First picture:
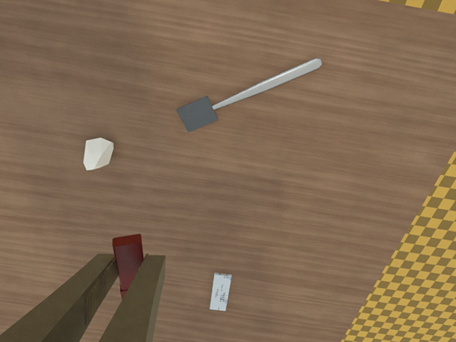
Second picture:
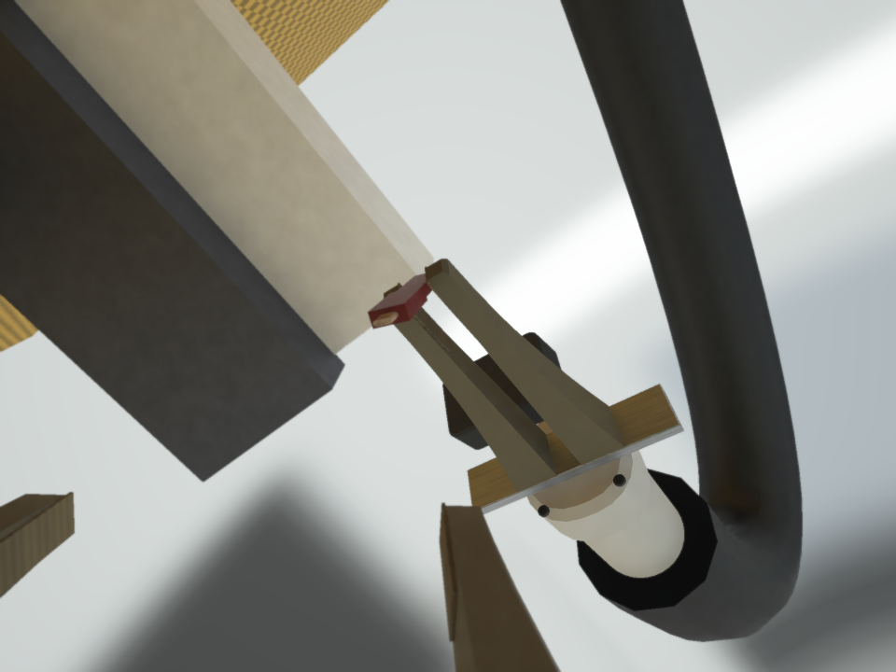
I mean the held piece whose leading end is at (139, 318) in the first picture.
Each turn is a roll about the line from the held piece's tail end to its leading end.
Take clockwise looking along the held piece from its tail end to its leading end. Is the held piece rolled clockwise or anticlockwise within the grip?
anticlockwise
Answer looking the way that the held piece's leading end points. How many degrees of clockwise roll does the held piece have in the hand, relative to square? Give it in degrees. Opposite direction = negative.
-16
